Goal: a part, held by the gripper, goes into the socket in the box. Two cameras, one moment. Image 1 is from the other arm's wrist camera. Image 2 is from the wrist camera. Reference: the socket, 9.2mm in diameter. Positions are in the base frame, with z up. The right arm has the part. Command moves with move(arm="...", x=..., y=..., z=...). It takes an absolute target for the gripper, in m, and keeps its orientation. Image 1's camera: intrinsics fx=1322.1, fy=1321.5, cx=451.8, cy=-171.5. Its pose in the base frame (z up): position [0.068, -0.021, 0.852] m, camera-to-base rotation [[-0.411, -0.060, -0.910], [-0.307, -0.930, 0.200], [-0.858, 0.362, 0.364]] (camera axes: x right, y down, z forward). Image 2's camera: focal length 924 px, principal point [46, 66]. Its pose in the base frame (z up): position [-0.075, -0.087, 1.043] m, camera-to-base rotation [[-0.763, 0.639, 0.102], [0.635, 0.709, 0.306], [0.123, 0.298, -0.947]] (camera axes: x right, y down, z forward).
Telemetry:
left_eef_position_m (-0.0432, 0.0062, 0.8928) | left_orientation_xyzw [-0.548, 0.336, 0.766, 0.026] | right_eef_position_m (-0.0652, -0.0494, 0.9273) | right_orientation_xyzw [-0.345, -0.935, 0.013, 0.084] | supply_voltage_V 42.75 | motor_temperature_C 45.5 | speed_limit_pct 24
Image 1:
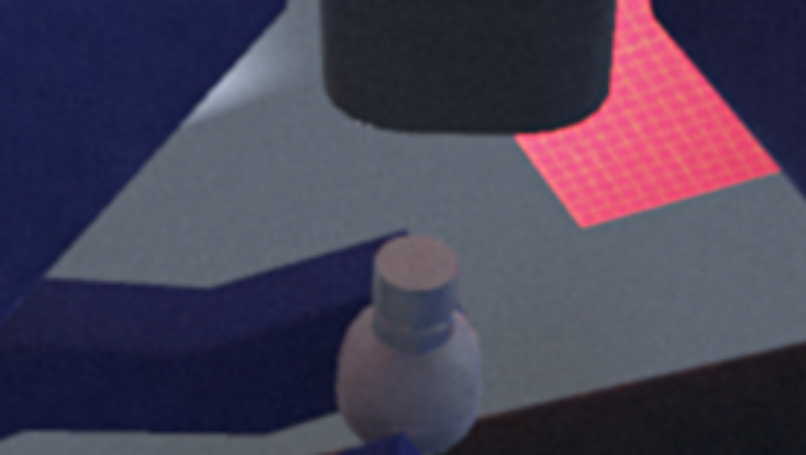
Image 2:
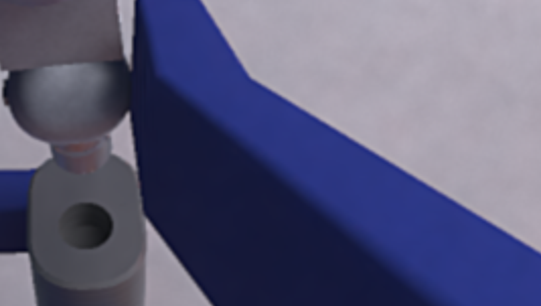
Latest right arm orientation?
[-0.345, -0.935, 0.013, 0.084]
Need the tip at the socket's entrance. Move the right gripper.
move(arm="right", x=-0.0551, y=-0.0324, z=0.9133)
